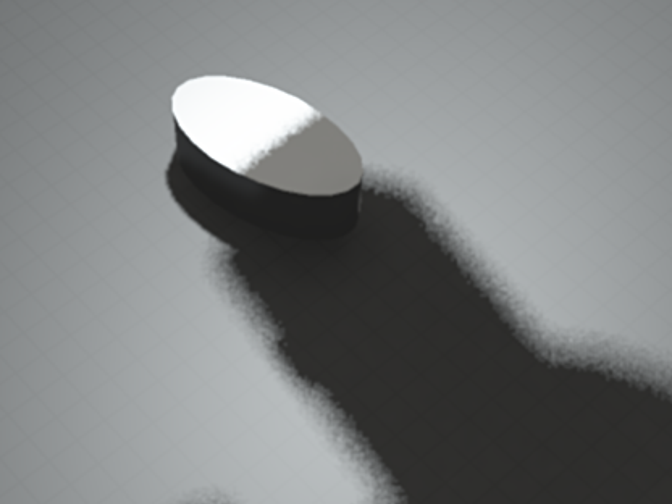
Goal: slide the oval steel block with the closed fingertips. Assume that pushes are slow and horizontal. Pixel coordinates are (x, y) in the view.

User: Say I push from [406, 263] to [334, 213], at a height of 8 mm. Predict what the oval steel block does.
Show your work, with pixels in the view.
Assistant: In the view, it goes mostly left.
The center of mass is at [266, 158]. Projected to the push's height, it's at [266, 167].
The push's line passes through the center of mass.
Pushing left, through the center of mass, slides it with almost no turn.
Answer: It slides along with almost no turn.
